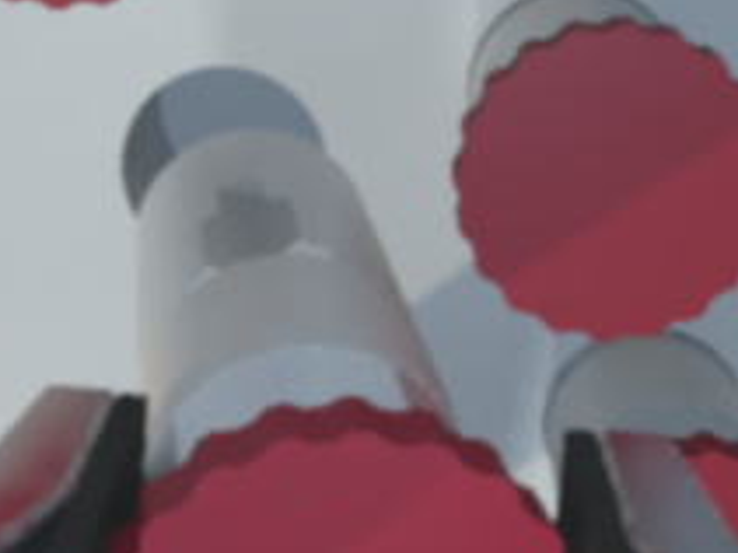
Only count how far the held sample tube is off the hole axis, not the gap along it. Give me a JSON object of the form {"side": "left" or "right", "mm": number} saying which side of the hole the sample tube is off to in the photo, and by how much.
{"side": "right", "mm": 5.9}
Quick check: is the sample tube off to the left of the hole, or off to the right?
It's off to the right.
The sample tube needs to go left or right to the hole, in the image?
Left
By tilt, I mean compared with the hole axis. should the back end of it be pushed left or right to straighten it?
left
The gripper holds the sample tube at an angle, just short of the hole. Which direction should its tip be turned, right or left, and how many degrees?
Right, 8 degrees
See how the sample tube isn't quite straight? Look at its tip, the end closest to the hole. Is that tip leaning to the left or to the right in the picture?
Left
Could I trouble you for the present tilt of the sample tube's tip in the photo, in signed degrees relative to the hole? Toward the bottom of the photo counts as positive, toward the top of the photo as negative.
-2°
